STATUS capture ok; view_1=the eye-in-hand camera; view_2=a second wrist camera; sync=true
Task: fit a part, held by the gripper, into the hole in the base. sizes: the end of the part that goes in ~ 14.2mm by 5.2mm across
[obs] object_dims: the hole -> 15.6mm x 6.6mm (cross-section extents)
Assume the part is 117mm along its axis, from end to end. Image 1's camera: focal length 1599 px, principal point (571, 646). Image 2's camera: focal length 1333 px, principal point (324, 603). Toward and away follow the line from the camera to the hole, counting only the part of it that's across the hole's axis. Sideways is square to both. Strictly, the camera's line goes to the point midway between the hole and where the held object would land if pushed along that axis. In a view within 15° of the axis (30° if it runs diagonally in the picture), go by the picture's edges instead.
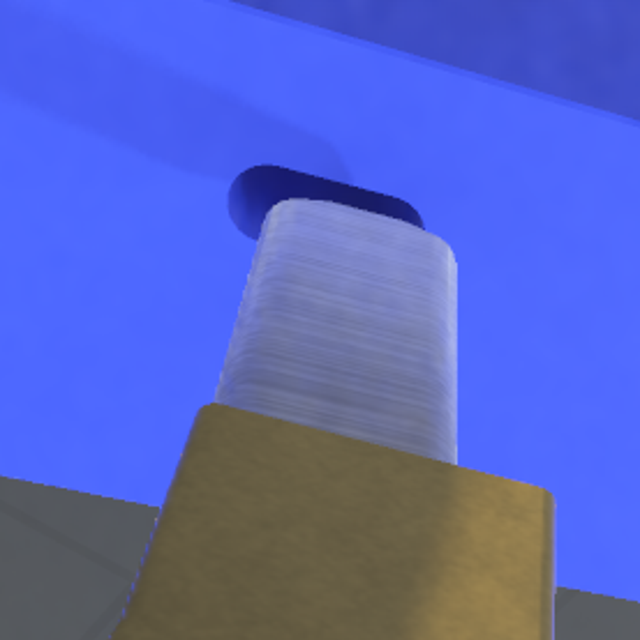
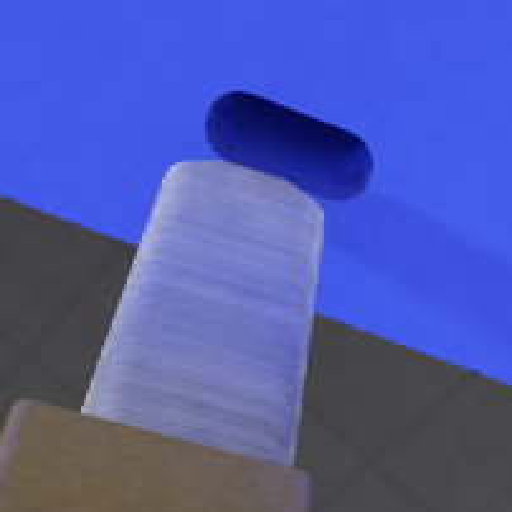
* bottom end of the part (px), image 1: (362, 230)
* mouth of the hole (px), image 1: (327, 219)
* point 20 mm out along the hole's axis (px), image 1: (327, 347)
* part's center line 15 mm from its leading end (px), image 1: (352, 308)
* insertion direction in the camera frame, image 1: [-0.12, -0.64, 0.76]
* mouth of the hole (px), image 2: (289, 147)
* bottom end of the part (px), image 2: (248, 186)
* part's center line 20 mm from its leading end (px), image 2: (221, 300)
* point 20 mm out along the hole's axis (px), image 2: (253, 226)
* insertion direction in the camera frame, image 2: [0.12, -0.58, 0.80]
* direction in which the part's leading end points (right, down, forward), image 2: [0.06, -0.67, 0.74]
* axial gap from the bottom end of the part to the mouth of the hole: 6 mm
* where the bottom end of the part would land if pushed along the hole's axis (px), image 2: (259, 165)
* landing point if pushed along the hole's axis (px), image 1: (361, 197)
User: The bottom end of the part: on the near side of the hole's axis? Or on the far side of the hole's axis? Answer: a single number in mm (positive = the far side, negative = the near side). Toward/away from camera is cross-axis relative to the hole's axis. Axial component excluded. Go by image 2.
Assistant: 3
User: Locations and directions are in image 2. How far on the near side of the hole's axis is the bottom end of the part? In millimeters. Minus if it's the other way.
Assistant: -3
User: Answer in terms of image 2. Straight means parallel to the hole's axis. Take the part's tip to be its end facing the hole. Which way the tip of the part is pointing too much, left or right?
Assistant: It points too much to the left.
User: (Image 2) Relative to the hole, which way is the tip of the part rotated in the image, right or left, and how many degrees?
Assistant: Left, 5 degrees
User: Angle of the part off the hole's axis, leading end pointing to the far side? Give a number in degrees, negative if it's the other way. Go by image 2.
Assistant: -4
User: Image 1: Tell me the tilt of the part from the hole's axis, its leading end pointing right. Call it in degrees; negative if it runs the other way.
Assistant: 4
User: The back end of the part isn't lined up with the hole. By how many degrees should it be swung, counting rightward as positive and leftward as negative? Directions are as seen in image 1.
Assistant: +4°
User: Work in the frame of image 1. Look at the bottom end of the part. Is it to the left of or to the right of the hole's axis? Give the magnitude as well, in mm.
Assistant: right, 3 mm
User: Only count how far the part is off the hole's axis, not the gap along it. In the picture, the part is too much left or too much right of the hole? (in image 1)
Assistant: Too much right
